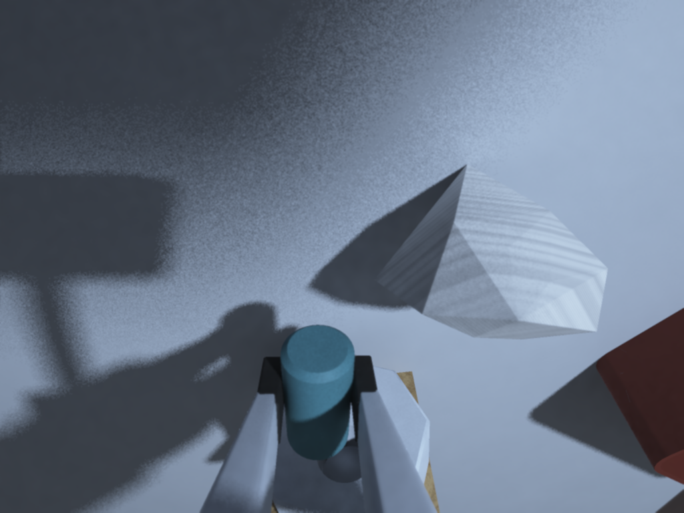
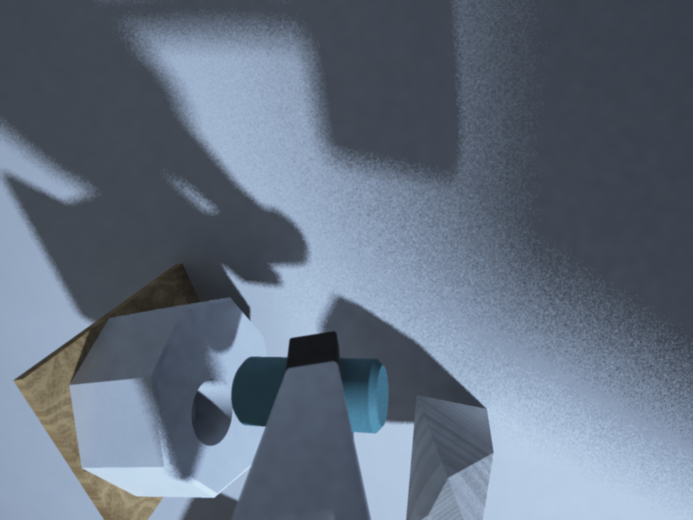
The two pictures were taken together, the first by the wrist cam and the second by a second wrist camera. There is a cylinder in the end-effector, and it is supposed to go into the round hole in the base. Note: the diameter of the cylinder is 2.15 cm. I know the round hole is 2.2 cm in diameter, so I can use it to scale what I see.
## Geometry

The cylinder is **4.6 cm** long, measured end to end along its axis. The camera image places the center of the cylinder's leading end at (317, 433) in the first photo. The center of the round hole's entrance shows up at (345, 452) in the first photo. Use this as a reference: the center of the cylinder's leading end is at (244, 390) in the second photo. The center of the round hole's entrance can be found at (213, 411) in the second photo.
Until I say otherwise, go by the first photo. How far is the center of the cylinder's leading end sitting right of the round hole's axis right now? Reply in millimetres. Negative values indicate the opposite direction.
-7.9
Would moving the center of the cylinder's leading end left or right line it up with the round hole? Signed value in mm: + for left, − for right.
-7.9
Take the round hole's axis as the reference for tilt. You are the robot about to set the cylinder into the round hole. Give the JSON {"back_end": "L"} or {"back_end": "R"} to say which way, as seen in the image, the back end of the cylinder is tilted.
{"back_end": "R"}
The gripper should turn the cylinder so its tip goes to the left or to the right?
So the tip goes to the right.
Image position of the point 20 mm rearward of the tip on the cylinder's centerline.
(317, 399)
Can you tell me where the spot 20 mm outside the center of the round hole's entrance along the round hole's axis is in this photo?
(339, 424)
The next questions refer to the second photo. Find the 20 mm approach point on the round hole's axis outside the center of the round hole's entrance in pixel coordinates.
(263, 408)
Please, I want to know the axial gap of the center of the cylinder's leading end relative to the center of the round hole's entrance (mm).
16.4
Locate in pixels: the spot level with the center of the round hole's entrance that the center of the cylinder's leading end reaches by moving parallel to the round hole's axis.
(203, 393)
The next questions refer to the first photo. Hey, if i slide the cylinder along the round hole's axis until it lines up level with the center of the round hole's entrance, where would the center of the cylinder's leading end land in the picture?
(324, 455)
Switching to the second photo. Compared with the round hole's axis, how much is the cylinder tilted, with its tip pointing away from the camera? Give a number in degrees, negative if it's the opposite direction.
-6
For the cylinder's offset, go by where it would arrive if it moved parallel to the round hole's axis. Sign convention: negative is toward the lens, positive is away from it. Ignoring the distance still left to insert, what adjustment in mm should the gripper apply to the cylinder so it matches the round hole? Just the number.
5.2
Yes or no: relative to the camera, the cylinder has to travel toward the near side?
No
